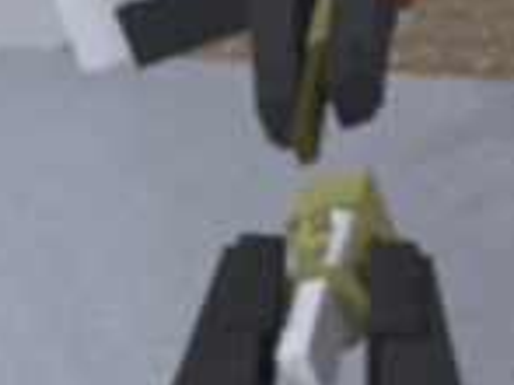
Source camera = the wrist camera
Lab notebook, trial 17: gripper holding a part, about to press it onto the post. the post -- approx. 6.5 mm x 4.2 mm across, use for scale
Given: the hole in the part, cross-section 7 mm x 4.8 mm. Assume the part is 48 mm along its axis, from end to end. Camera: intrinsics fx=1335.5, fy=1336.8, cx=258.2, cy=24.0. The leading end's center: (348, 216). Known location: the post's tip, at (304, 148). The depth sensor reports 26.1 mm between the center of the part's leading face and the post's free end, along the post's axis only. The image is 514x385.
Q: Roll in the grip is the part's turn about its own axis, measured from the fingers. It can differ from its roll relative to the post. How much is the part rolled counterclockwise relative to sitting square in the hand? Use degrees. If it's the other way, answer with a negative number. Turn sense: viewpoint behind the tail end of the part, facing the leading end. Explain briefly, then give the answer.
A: Across its leading end, its midline runs from (311, 226) to (386, 206)
Square in the fingers, that would run from (308, 212) to (389, 220)
So it's rolled about 22° counterclockwise
Final answer: 22
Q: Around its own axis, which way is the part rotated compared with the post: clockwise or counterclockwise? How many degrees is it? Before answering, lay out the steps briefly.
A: Across its leading end, its midline runs from (311, 226) to (386, 206)
Matched to the post, that would run from (311, 226) to (386, 206)
So it's rolled about 0°
Final answer: 0°
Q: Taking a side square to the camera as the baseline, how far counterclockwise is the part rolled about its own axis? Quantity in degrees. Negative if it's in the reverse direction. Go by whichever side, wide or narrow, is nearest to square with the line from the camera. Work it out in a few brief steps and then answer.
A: Across its leading end, its midline runs from (311, 226) to (386, 206)
Square to the camera, that would run from (309, 205) to (388, 227)
So it's rolled about 34° counterclockwise
Final answer: 34
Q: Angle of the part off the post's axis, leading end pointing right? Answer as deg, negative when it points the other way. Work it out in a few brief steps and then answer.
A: Leading end at (348, 216)
30 mm back along its center line: (322, 313)
If it were straight, that would be at (340, 307)
The difference has a component of 16.9 px left
At about 7.12 px/mm, that's 16.9 / 7.12 = 2.4 mm
Its tail end leans asin(2.4 / 30) = 5° that way, so its leading end points right
Final answer: 5
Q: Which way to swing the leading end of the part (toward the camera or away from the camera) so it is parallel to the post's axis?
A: away
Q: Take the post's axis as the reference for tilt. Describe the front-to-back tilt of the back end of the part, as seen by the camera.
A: Leaning away from the camera
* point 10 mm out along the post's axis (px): (300, 170)
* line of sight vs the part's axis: 28°
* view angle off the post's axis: 23°
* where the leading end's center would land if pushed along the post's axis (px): (354, 154)
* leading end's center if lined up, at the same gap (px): (293, 209)
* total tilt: 5°
